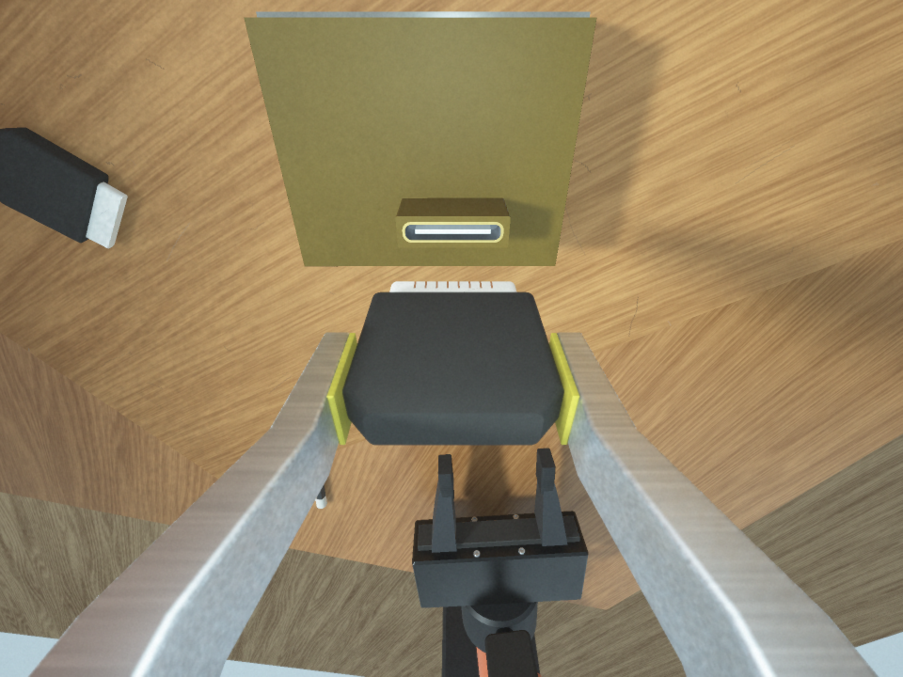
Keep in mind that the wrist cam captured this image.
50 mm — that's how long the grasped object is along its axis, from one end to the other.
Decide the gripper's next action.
It's lined up and straight, so push it straight in.
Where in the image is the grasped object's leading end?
(453, 289)
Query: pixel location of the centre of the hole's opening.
(453, 232)
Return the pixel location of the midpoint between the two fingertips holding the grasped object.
(453, 356)
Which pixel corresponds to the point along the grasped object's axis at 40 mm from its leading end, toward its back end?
(453, 390)
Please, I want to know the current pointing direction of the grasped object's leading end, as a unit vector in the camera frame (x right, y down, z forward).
[0.00, -0.59, 0.81]
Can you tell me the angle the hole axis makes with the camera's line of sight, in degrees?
21°
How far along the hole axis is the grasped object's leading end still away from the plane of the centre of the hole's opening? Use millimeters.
41.6 mm
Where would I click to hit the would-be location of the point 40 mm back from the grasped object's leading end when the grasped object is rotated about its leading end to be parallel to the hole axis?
(453, 391)
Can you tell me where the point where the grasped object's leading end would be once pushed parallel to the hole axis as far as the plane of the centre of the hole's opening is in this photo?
(453, 232)
